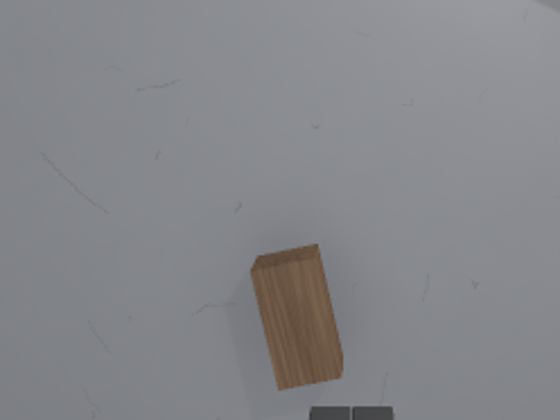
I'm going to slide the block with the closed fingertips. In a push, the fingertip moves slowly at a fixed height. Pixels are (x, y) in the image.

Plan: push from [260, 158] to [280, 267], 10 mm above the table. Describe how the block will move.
It slides along with almost no turn.
